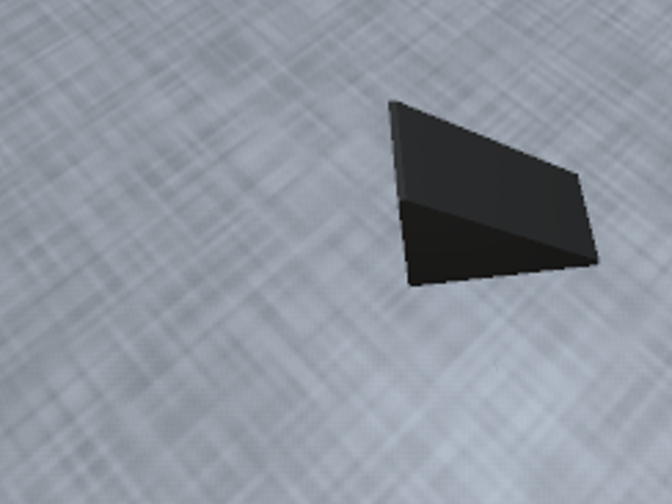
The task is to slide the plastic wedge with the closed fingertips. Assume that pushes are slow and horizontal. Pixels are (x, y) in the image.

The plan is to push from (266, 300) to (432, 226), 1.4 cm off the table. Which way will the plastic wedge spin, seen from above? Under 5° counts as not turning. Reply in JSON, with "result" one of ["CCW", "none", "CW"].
{"result": "none"}
